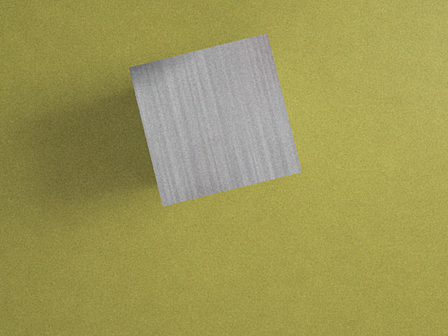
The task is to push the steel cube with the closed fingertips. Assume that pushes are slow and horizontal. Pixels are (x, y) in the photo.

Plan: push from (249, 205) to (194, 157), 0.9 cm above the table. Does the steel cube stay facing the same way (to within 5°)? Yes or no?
No
